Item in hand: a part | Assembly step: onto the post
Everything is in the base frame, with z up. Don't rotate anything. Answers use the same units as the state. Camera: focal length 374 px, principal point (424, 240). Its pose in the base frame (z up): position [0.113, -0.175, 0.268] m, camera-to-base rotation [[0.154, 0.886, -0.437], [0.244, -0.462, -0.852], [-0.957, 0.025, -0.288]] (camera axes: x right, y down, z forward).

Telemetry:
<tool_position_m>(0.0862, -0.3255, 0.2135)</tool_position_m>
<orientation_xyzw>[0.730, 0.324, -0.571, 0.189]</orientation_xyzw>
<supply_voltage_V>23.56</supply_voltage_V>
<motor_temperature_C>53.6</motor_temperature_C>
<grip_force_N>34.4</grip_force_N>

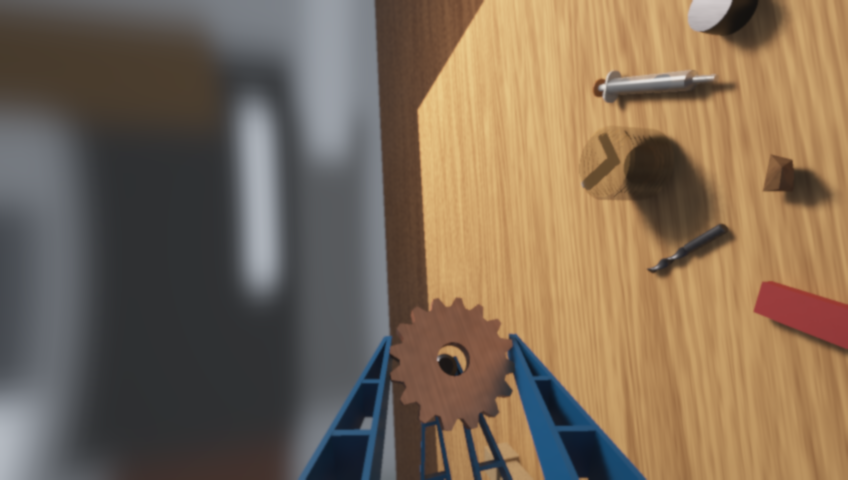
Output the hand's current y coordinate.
-0.3255

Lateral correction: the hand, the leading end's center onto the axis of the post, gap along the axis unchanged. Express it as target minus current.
(-0.0021, 0.0000, 0.0001)
